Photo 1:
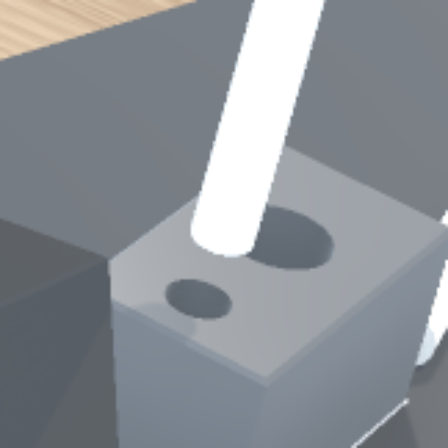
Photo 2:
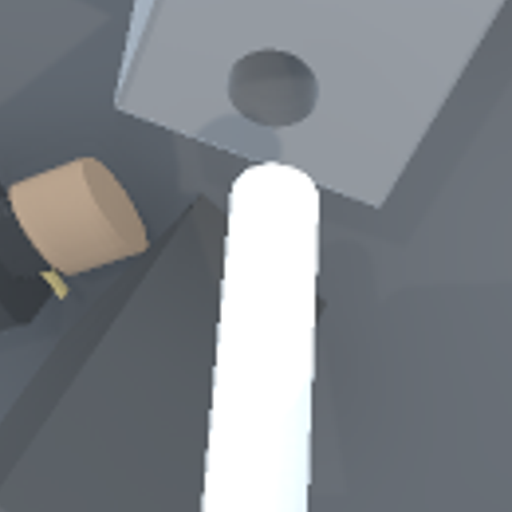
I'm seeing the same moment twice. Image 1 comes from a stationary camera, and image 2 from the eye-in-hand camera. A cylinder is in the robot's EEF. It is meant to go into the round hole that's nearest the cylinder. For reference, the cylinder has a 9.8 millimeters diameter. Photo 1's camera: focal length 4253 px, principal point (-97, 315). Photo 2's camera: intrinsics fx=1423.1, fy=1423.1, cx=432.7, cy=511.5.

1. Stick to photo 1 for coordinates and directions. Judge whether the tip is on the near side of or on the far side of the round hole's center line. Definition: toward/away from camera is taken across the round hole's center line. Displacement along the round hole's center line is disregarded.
near side
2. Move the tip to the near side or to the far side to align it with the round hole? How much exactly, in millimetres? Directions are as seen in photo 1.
far side, 4.0 mm
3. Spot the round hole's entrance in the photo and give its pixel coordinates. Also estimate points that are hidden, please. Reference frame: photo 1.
(198, 299)
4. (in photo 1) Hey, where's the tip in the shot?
(222, 236)
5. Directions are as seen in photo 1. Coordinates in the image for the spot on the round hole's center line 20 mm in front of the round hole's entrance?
(226, 191)
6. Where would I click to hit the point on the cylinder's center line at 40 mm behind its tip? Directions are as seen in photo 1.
(285, 14)
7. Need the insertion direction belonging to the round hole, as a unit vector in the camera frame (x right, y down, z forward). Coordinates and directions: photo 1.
[-0.18, 0.81, 0.55]
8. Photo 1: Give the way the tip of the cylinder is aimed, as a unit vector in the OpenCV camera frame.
[-0.19, 0.80, 0.57]
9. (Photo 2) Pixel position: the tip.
(275, 198)
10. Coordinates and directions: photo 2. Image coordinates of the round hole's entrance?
(272, 89)
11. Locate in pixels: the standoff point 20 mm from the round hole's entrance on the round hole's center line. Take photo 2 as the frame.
(261, 202)
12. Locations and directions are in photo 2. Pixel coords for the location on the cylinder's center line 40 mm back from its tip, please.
(257, 479)
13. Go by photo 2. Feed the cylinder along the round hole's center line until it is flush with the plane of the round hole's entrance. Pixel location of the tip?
(282, 118)
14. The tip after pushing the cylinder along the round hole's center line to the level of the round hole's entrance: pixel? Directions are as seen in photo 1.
(201, 314)
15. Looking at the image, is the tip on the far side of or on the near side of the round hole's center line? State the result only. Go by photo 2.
far side
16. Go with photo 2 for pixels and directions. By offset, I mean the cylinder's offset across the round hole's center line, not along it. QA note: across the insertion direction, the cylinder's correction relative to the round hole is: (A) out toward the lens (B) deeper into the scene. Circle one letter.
A
